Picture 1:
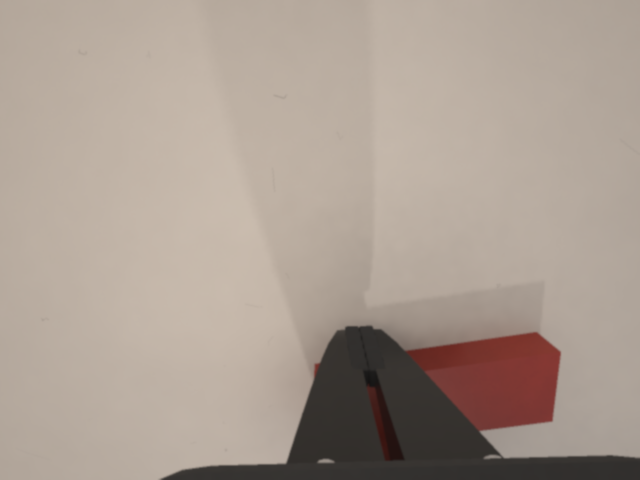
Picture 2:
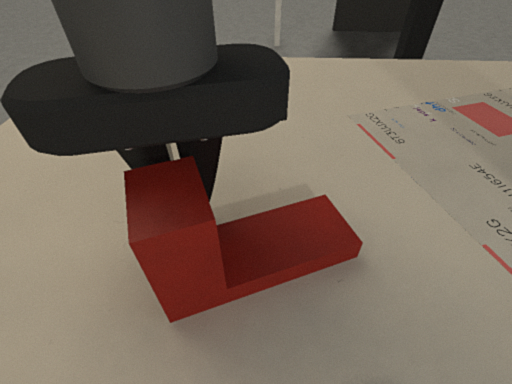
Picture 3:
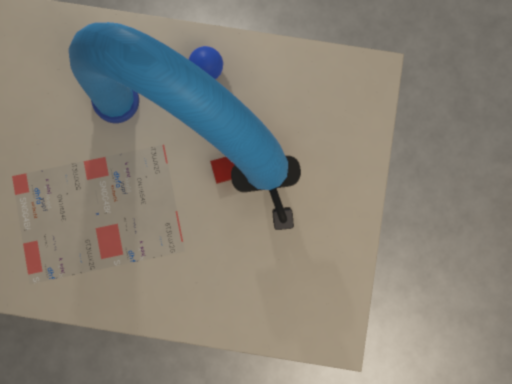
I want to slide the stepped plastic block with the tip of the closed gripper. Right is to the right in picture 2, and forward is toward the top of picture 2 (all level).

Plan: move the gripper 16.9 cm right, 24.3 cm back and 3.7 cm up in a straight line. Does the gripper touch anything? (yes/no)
yes
